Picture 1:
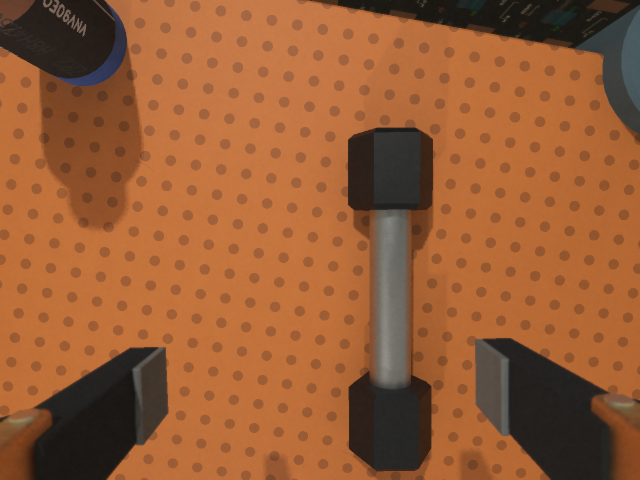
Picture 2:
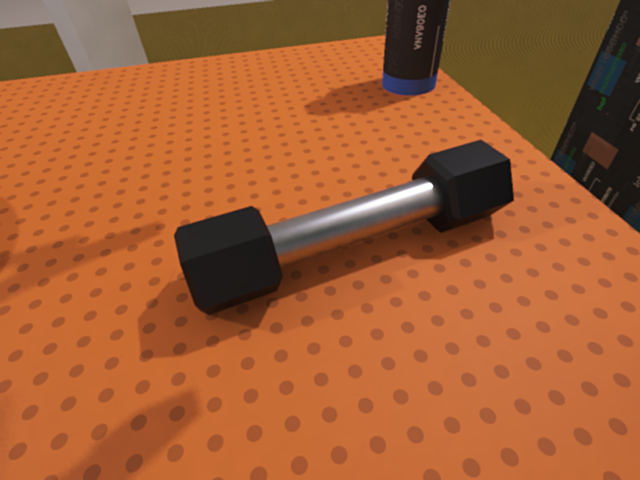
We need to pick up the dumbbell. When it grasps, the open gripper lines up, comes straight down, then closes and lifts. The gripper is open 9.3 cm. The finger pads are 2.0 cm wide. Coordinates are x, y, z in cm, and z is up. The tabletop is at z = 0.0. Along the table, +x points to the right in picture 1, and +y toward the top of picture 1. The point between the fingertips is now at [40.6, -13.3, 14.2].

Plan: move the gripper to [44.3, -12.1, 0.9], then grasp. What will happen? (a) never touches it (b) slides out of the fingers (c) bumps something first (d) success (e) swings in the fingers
d
